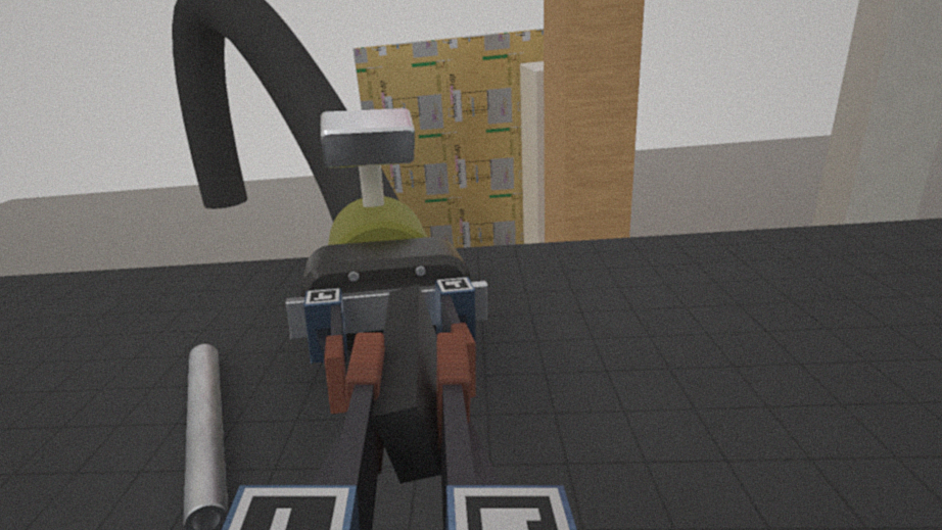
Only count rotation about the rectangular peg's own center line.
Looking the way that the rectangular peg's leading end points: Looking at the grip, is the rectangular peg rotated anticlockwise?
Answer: yes

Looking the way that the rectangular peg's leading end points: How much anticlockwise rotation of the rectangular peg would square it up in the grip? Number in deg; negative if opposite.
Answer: -16
